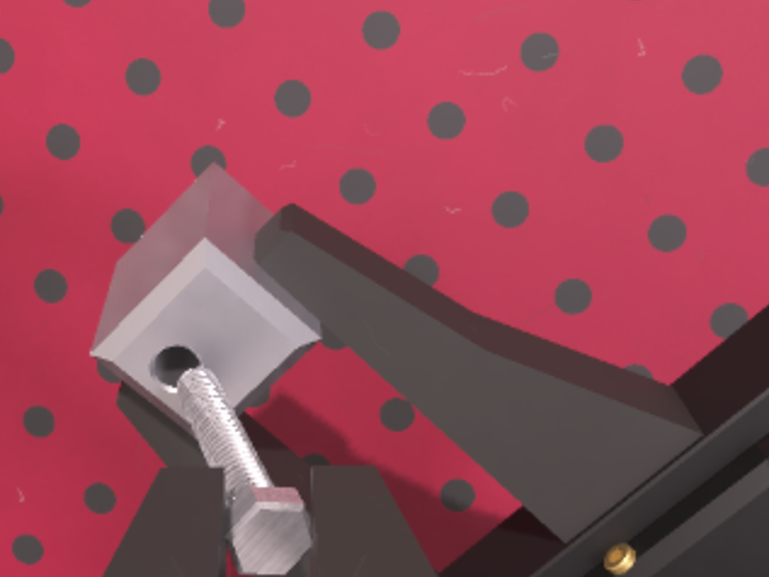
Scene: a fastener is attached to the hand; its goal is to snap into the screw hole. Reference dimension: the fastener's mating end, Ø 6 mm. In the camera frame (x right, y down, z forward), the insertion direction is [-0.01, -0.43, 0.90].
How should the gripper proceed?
Tilt the fastener's back end 15° left and 3° farther from the camera, pivoting on its leading end. Move the fastener 3.0 mm left and 1.7 mm closer to the camera. Then slide it straight in.
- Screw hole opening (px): [176, 368]
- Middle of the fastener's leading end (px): [196, 385]
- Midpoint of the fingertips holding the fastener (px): [268, 512]
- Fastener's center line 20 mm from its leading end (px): [231, 456]
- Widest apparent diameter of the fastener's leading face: 42 px
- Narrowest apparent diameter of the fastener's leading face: 37 px
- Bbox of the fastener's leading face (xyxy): [176, 366, 217, 404]
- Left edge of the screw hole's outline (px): [153, 365]
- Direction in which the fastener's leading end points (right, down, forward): [-0.27, -0.39, 0.88]
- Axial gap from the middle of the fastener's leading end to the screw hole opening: 1.1 mm
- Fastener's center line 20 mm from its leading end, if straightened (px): [188, 462]
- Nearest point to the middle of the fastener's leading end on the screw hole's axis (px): [176, 372]
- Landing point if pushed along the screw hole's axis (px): [197, 382]
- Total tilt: 15°
